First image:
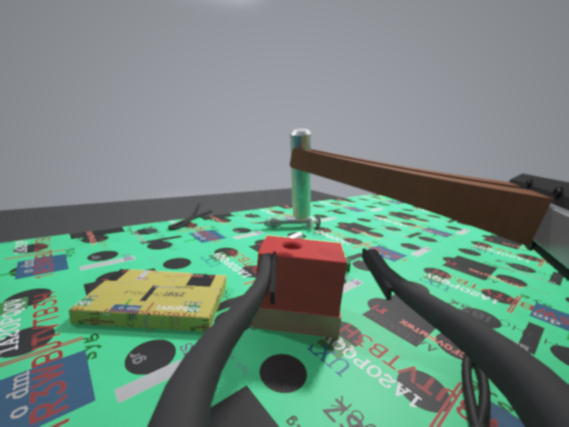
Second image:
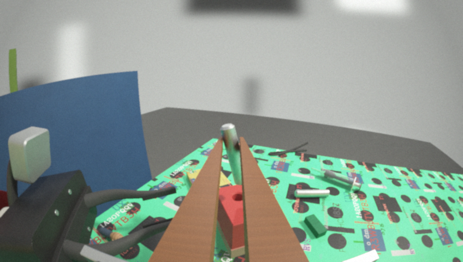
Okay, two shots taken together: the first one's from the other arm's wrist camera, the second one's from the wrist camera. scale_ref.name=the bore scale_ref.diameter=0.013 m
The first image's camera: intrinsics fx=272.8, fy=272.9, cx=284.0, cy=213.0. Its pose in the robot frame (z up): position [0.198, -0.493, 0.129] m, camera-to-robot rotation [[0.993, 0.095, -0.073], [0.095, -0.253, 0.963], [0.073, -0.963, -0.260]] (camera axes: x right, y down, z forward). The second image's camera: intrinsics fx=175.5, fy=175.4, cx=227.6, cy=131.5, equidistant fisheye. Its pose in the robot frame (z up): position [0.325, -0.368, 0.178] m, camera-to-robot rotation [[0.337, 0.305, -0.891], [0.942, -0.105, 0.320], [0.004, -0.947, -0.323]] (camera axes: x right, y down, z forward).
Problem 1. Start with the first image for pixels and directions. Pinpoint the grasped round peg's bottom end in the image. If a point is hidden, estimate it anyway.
(301, 217)
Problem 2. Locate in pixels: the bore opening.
(292, 245)
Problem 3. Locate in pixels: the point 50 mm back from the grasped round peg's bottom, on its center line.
(300, 146)
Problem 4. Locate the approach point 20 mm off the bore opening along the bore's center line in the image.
(294, 218)
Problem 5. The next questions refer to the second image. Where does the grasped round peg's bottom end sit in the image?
(241, 182)
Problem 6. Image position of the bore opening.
(238, 196)
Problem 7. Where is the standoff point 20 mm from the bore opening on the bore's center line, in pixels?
(238, 181)
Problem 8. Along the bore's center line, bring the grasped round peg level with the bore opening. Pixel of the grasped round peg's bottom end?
(240, 199)
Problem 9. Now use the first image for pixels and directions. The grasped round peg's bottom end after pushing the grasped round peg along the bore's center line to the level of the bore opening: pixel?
(298, 245)
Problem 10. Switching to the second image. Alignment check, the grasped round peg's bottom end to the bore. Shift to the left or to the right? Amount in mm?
Left, 2 mm
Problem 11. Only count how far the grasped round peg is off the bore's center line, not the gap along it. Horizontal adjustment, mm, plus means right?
-2 mm
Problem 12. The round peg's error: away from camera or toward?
Toward the camera.
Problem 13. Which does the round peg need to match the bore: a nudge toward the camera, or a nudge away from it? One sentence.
It needs a nudge away from the camera.
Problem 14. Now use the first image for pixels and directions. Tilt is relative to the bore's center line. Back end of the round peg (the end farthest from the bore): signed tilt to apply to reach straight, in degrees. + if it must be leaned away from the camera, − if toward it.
13°
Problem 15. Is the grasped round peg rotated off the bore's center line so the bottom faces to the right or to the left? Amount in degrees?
Right, 6°
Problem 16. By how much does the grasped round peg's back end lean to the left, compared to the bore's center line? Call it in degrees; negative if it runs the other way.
6
